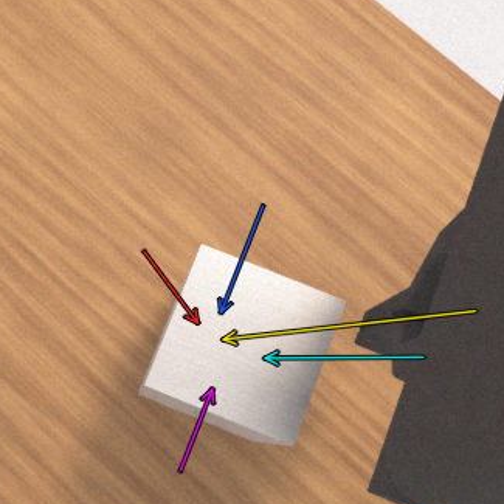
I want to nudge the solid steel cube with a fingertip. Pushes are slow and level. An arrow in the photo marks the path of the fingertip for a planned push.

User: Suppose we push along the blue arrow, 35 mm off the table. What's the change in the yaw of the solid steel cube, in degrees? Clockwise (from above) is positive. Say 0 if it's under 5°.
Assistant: -9
